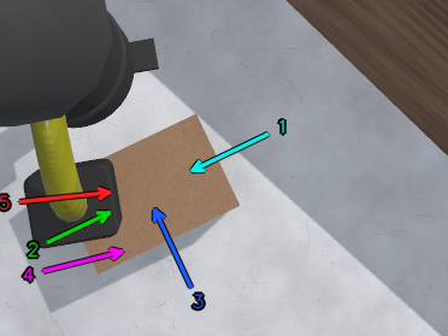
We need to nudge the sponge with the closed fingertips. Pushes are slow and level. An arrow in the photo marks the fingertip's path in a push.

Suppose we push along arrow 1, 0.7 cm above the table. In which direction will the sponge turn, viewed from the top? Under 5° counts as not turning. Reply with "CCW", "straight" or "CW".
straight
